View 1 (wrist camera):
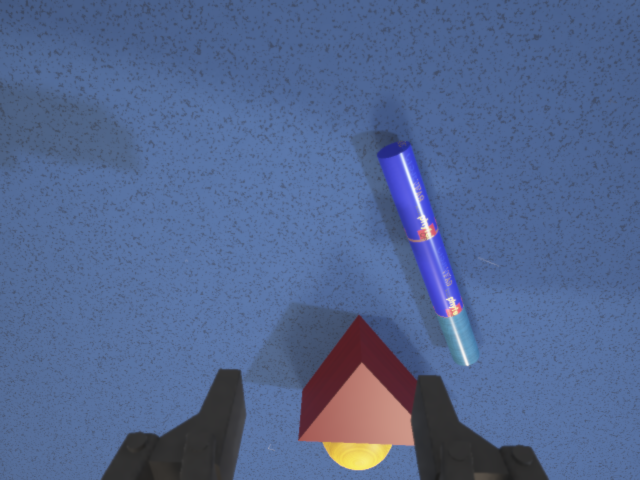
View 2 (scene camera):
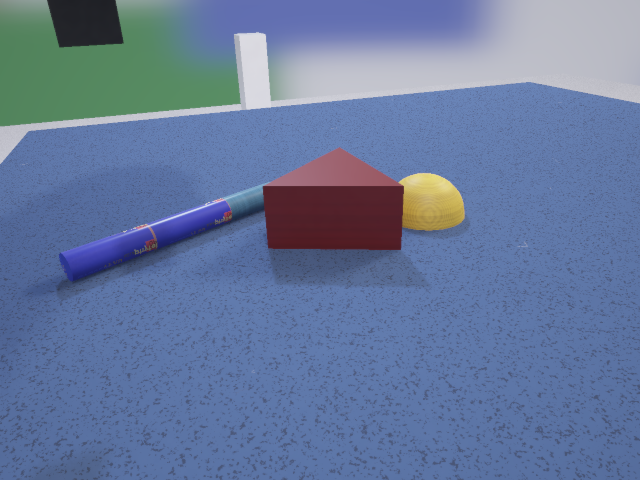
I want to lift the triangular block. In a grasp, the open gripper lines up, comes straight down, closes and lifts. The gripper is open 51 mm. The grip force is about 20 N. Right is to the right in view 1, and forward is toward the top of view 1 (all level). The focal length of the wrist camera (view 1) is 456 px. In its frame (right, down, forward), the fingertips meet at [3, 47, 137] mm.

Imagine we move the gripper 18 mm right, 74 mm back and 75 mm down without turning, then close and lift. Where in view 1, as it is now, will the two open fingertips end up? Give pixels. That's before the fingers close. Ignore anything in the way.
[315, 373] and [412, 376]

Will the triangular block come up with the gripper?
No
